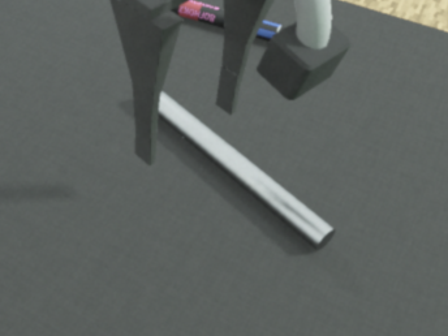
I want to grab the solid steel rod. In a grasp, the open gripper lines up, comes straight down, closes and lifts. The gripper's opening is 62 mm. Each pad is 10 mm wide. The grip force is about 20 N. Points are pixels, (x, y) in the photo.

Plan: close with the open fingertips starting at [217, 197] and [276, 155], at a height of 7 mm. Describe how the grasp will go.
It's held firmly, and lifts cleanly.
